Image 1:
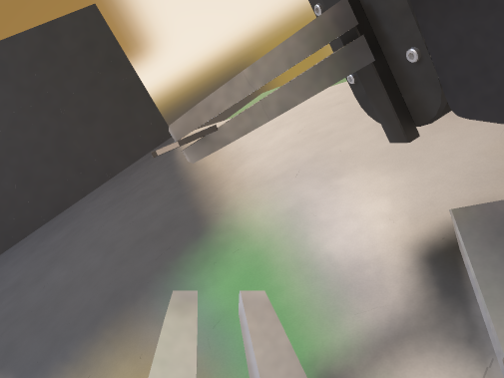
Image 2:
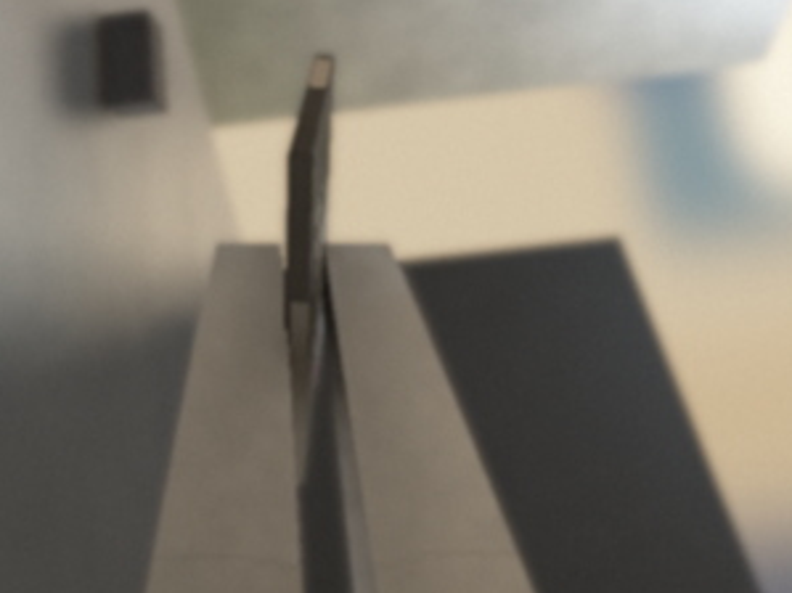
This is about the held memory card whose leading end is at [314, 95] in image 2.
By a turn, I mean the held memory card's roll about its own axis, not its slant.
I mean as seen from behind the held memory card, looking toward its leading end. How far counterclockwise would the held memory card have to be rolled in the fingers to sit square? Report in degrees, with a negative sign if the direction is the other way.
-9

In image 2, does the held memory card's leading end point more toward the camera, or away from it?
Toward

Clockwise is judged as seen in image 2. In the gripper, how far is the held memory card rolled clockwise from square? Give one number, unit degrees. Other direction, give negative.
+9

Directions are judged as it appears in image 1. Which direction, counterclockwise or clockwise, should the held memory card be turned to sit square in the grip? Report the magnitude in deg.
9° counterclockwise

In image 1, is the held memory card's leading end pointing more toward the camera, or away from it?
Toward
